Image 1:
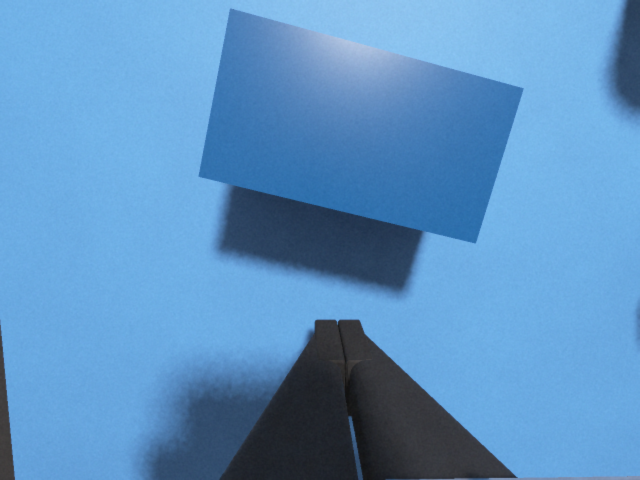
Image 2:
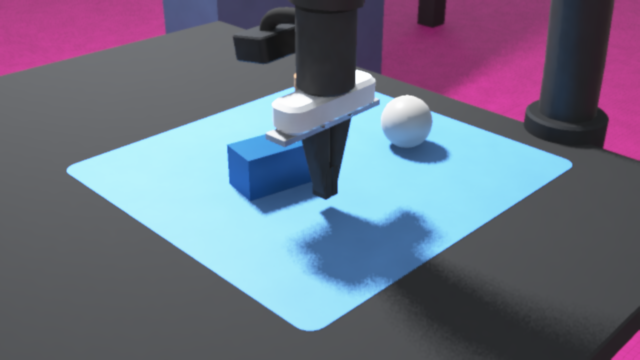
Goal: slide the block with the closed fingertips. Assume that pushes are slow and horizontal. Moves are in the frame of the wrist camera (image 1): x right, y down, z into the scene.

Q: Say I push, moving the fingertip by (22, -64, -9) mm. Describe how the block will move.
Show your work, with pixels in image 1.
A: The push goes from (337, 341) to (402, 162).
In image 1, it goes mostly up.
The center of mass is at (350, 143).
The push's line passes right of the center of mass.
Pushing up, right of the center of mass, turns it counterclockwise.
Answer: It slides, and turns counterclockwise by about 30° (seen from above).

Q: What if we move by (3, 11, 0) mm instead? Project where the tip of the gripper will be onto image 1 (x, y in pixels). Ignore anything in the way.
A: (345, 371)

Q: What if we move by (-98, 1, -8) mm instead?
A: (59, 349)

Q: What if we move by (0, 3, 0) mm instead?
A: (337, 350)
